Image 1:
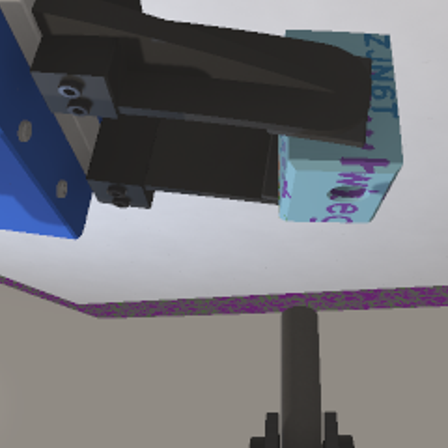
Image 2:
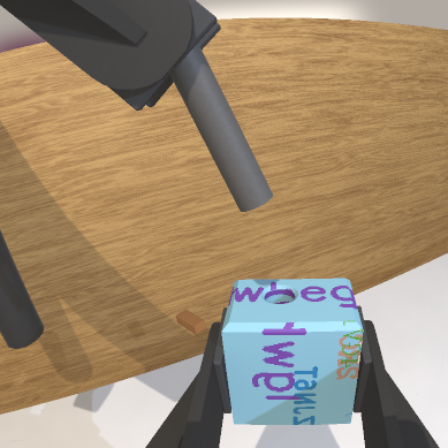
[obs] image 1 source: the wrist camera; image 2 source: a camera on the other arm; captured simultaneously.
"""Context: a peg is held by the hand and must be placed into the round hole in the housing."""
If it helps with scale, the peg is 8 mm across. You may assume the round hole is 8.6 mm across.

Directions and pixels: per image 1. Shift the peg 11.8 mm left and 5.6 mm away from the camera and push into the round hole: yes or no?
No. That move goes the wrong way. Tilt the peg's back end 23° away from the camera, pivoting on its tip. Shift the peg 11.8 mm right and 5.6 mm away from the camera. Then guide it straight in.
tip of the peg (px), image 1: (299, 316)
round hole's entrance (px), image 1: (348, 194)
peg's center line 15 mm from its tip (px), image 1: (300, 377)
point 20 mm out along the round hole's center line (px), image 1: (351, 275)
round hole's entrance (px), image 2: (279, 294)
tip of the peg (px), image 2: (256, 202)
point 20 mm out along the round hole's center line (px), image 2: (277, 226)
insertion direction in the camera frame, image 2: [0.04, 0.93, 0.37]
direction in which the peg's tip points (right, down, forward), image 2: [0.42, 0.84, 0.34]
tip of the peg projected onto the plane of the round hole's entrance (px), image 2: (262, 320)
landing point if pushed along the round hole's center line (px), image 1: (297, 186)
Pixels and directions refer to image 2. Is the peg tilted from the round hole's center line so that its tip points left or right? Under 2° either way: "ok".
right
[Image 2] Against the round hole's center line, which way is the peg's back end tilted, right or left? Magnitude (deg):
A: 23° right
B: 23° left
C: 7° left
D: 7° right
B
